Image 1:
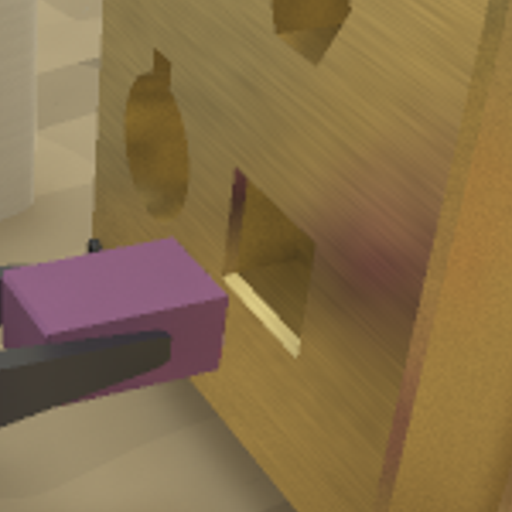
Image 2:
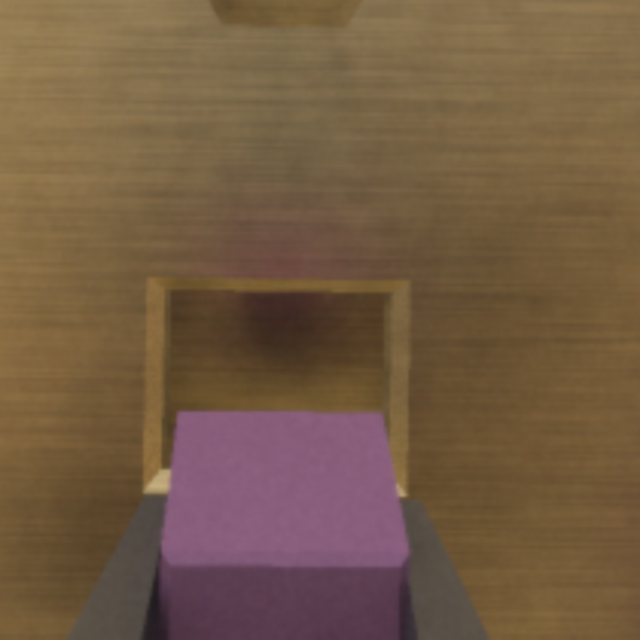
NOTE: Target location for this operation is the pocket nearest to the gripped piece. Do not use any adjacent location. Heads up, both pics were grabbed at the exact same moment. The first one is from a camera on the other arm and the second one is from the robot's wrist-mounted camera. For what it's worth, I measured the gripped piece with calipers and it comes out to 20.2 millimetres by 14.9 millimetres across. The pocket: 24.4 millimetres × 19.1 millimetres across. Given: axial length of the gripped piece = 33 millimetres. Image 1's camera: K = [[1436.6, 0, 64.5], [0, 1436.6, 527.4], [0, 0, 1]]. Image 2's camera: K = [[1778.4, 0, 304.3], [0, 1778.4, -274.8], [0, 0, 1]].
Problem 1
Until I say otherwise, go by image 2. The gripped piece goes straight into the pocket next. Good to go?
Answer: No. Move the gripped piece 5.3 mm towards the camera. Then push it straight in.
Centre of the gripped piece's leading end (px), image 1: (199,302)
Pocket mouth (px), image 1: (265,262)
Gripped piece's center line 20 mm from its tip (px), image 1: (94,324)
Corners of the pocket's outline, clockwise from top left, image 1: (238,180), (308,248), (293,345), (227,274)
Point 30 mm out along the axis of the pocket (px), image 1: (108,294)
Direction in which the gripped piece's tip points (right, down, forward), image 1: [0.92, -0.24, 0.32]
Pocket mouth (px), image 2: (276,386)
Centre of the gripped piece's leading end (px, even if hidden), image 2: (278,484)
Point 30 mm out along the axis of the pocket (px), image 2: (276,504)
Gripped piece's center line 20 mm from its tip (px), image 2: (281,575)
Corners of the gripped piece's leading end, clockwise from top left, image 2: (186,416), (373,418), (370,552), (183,551)
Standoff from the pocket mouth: 12.6 mm
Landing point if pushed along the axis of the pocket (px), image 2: (278,436)
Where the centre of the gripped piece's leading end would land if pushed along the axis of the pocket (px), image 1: (262,288)
